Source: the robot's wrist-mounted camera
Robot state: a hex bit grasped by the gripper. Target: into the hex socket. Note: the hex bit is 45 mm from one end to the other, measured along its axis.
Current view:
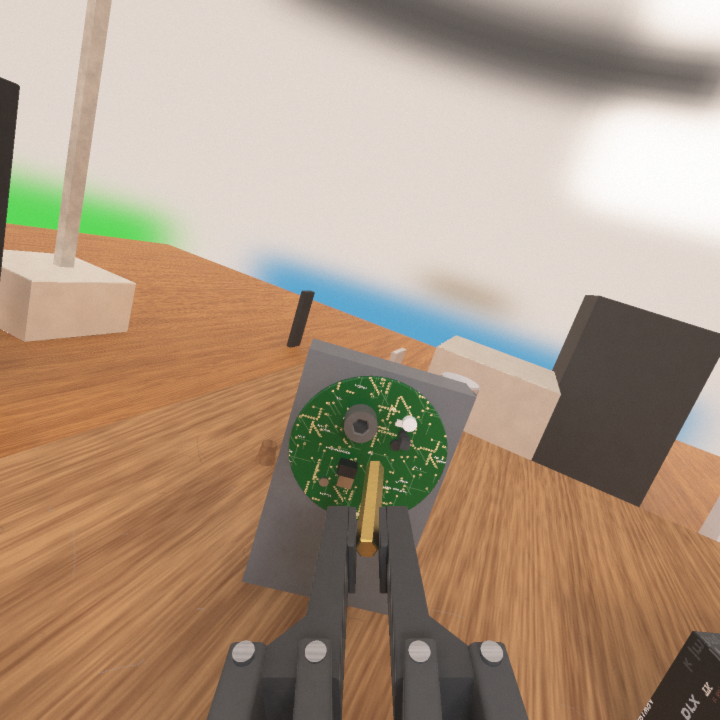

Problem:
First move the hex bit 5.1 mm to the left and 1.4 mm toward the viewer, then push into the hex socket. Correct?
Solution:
No. Tilt the hex bit's tail end 6° to the right, pivoting on its tip. Turn it 18° clockwise, as seen from its tail end. Then make that move, and push it straight in.
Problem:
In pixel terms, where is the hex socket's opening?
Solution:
(360, 427)
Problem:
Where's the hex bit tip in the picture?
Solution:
(375, 467)
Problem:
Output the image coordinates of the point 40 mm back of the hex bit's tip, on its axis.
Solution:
(367, 537)
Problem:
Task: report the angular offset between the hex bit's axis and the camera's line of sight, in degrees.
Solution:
32°
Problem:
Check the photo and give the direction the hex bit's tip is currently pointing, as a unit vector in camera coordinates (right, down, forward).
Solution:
[0.07, -0.30, 0.95]
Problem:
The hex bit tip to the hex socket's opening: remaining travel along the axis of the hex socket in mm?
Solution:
35.3 mm
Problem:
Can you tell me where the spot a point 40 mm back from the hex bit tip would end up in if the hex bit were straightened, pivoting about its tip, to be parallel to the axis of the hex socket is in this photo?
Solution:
(381, 533)
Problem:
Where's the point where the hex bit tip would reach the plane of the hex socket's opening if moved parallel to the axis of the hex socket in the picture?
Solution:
(371, 429)
